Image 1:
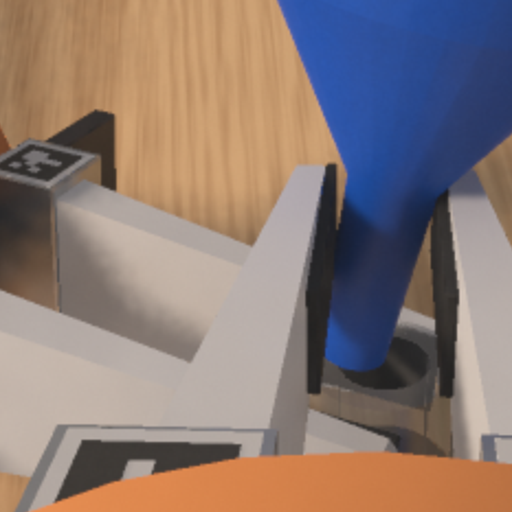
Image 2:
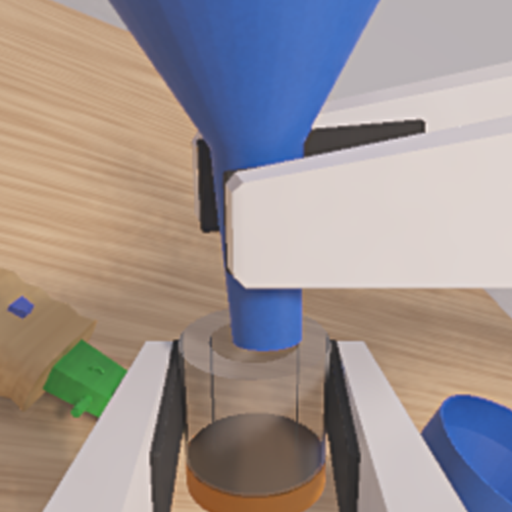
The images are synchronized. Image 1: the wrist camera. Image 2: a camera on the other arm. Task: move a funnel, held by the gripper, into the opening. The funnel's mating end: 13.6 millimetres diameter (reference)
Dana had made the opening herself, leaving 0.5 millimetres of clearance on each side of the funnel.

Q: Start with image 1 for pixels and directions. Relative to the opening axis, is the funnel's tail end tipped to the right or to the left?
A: Right
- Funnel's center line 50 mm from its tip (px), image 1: (425, 52)
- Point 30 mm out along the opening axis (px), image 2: (252, 160)
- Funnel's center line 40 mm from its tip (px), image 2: (252, 73)
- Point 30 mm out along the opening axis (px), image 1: (388, 191)
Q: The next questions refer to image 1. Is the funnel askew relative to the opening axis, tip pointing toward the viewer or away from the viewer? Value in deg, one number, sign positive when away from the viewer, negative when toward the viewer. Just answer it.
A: 0
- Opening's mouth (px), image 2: (254, 340)
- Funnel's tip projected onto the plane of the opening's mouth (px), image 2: (267, 354)
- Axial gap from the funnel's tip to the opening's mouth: 2.7 mm
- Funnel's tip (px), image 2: (267, 339)
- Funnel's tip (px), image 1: (352, 349)
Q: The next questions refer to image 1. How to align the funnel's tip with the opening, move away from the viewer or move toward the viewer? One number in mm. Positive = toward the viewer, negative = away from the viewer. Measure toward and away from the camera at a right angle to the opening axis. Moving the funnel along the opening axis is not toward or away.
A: -0.6
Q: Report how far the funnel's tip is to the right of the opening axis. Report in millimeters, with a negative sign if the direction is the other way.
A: -5.1
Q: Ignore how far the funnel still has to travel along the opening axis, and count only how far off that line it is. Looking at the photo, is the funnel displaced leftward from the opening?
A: Yes
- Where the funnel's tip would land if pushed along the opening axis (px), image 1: (352, 363)
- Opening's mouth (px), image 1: (384, 361)
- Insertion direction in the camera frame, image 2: [0.01, 0.88, 0.47]
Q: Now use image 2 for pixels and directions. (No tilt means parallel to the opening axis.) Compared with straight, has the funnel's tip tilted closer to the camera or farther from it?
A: Closer to the camera.
